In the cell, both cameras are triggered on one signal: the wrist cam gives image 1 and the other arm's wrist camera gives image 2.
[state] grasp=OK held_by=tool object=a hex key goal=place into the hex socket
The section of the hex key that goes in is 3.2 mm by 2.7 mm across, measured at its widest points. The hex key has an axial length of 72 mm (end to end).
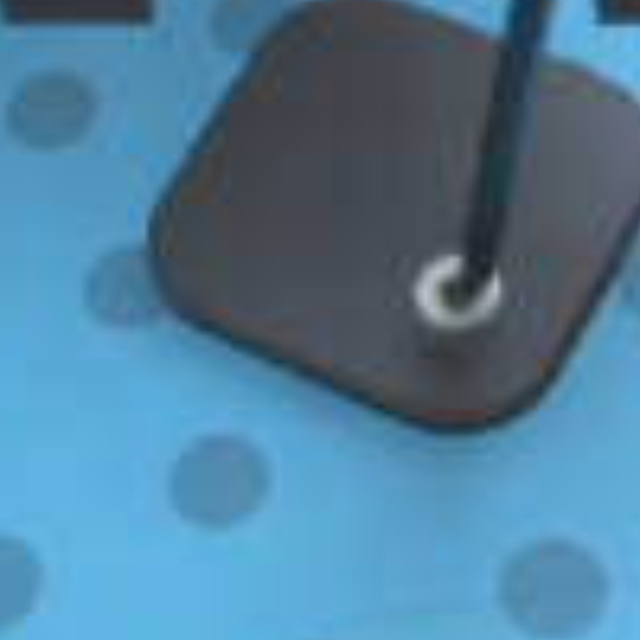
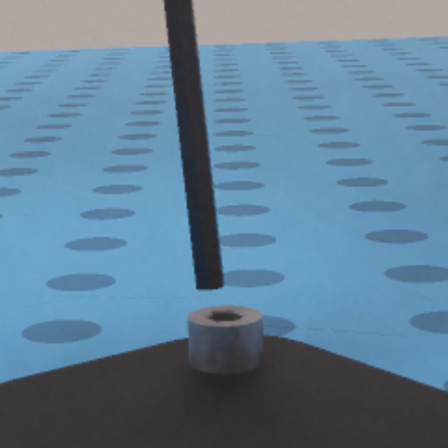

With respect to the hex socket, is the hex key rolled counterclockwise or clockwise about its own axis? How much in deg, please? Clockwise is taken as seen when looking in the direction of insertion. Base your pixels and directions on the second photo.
Hard to tell from this view: somewhere between 6° counterclockwise and 34° counterclockwise. A closer look or another angle would help.
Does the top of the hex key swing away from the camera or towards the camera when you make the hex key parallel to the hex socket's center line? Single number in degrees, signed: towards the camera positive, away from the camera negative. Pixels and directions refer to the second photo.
8
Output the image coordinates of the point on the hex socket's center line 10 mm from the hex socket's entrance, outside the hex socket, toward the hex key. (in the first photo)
(450, 237)
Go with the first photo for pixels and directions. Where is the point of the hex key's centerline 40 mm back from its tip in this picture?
(521, 55)
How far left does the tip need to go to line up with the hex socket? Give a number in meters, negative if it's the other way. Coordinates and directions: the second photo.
-0.001
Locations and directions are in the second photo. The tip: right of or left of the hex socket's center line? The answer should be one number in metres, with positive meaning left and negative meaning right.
0.001
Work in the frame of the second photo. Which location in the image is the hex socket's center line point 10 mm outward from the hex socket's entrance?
(222, 218)
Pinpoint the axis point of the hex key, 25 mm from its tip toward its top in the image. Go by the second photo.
(182, 41)
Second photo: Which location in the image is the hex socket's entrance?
(224, 315)
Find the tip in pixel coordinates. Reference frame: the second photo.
(210, 288)
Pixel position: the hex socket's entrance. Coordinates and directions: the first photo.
(457, 292)
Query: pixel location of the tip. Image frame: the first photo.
(473, 280)
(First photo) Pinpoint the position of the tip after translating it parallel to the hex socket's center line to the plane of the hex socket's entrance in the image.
(475, 294)
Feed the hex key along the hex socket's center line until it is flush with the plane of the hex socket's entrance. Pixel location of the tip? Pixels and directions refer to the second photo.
(211, 313)
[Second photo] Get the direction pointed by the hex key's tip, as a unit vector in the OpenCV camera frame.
[0.11, 0.99, 0.02]
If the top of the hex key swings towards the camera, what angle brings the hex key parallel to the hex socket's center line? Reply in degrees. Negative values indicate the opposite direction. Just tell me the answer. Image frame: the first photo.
-6
